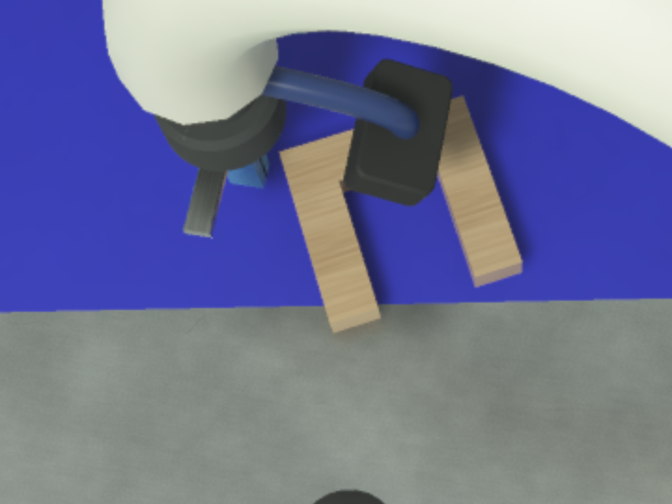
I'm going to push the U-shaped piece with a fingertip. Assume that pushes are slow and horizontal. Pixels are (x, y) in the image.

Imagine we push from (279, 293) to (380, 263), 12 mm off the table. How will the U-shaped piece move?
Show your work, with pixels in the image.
In the image, it goes mostly right.
The center of mass is at (395, 199).
The push's line passes below the center of mass.
Pushing right, below the center of mass, turns it counterclockwise.
Answer: It slides, and turns counterclockwise by about 20° (seen from above).
